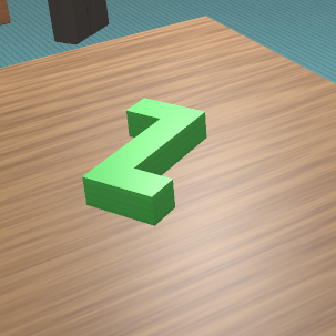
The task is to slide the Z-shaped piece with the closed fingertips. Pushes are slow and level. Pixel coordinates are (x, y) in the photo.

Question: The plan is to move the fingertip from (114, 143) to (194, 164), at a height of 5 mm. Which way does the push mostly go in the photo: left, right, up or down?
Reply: right

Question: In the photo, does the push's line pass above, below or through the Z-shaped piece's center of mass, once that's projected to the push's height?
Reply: Above it

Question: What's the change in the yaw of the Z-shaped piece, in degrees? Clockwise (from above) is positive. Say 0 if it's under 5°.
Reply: 22
